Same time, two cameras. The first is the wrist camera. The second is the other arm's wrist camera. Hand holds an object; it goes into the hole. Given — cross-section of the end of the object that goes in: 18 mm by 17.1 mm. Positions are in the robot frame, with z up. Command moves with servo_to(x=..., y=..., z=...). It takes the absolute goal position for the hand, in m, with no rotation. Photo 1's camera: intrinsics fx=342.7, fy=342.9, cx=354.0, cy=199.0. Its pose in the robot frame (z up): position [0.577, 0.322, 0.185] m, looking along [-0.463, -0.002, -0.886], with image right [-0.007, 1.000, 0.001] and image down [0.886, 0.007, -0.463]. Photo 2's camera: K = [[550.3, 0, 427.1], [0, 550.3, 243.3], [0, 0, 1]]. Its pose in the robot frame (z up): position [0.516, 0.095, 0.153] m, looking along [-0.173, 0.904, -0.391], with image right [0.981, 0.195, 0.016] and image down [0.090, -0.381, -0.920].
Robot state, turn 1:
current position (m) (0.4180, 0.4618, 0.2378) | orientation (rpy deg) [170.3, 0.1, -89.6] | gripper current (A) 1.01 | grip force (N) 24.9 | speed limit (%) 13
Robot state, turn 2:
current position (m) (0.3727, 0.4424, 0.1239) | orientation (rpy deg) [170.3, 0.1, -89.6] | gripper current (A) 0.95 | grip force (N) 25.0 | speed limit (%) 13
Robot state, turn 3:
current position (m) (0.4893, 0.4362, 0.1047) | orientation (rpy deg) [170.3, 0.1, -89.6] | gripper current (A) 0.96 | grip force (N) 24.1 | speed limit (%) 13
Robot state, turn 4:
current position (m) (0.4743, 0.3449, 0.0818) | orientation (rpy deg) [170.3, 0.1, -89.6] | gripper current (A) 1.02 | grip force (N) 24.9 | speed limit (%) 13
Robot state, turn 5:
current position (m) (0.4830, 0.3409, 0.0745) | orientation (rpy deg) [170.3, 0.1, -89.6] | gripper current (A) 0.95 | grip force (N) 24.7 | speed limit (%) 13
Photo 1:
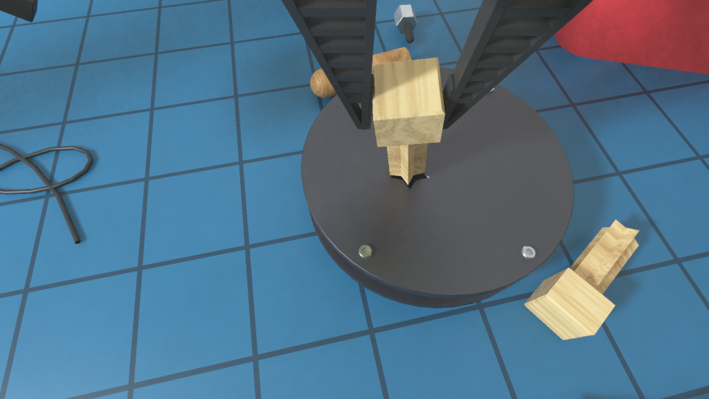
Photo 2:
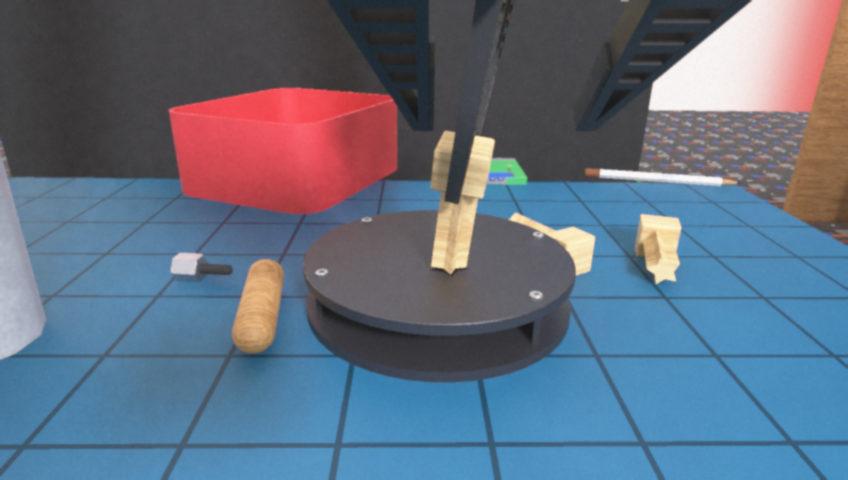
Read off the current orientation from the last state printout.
[170.3, 0.1, -89.6]
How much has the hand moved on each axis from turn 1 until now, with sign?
(0.0650, -0.1209, -0.1633)
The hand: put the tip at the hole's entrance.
servo_to(x=0.4833, y=0.3424, z=0.0718)
